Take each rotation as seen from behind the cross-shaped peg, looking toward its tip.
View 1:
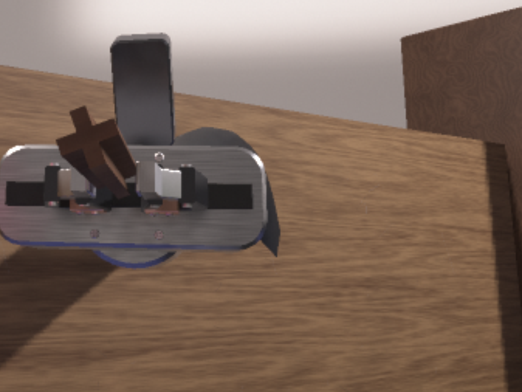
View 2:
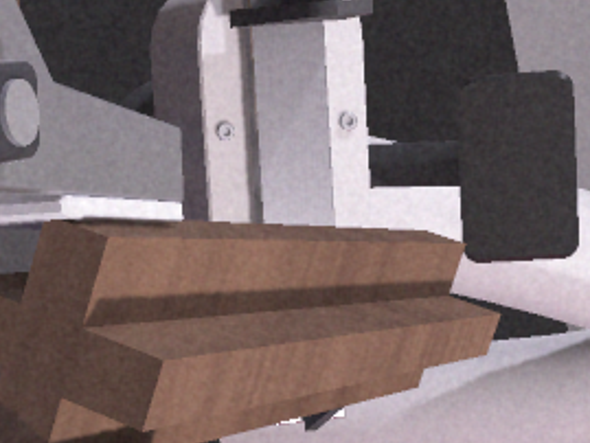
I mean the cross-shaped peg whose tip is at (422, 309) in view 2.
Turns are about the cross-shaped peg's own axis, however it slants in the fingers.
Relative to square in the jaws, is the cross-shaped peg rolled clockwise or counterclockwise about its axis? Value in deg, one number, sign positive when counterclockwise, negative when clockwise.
-21
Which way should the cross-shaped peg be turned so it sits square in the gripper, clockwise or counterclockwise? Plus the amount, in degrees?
21° counterclockwise
